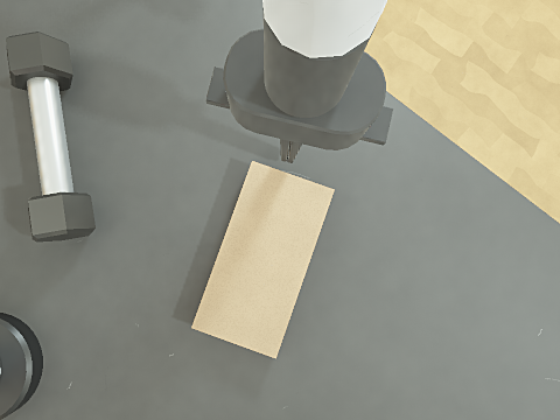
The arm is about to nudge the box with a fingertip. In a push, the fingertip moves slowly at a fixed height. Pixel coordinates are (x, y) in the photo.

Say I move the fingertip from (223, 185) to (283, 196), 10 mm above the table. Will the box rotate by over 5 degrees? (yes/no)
yes
